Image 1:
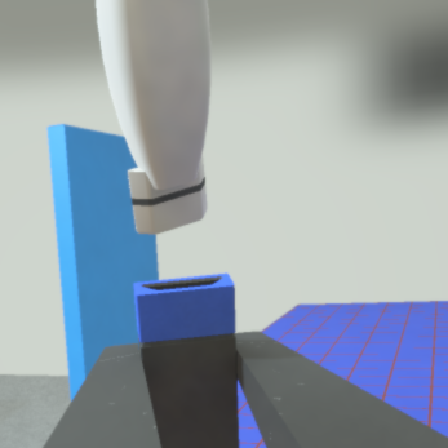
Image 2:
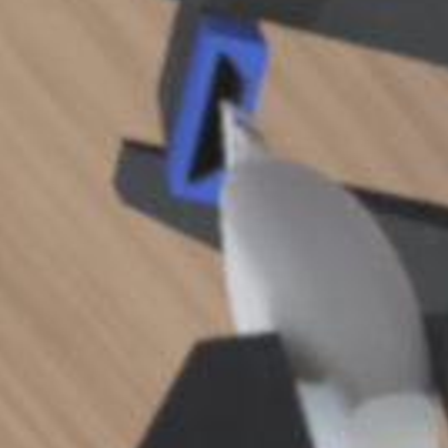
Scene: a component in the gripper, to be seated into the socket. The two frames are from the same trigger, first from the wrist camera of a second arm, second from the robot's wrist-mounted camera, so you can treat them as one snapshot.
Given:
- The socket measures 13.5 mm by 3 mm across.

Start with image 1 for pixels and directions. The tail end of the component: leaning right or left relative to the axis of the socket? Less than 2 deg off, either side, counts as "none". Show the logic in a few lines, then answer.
Tip at (175, 224)
30 mm back along its center line: (154, 34)
If it were straight, that would be at (164, 29)
The difference has a component of 9.5 px left
At about 6.88 px/mm, that's 9.5 / 6.88 = 1.4 mm
Its tail end leans asin(1.4 / 30) = 3° that way, so its tip points right
Answer: Left

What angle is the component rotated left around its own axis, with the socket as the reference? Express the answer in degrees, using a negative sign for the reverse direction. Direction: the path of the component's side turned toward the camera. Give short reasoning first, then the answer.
Across its tip, its midline runs from (142, 235) to (208, 214)
Matched to the socket, that would run from (139, 230) to (212, 218)
So it's rolled about 19° right
Answer: -19

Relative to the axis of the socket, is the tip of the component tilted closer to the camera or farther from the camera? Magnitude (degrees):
Farther, 9 deg

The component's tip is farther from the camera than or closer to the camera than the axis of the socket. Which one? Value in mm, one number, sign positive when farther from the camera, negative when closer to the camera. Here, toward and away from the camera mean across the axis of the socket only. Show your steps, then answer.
Image 1: tip at (175, 224), socket at (183, 284)
Image 2: tip at (241, 163), socket at (219, 121)
Let g be the gap along the axis, d the offset away from image 1's camera, and s the offset to the right in image 1
s ≈ -0.6 mm
In image 1 it looks 9.9 mm out along the axis: 0.93 g + 0.36 d = 9.9
In image 2 it looks 1.0 mm across the axis (right is positive): -0.83 d + 0.56 s = 1.0
Solving: g = 11.3 mm, d = -1.6 mm
Answer: -1.6
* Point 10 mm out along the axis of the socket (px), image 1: (179, 228)
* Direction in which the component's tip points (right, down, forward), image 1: [0.15, 0.85, 0.51]
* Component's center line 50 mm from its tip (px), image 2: (385, 424)
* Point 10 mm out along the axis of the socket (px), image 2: (226, 148)
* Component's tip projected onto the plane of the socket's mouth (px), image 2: (232, 131)
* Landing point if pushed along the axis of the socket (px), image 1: (179, 287)
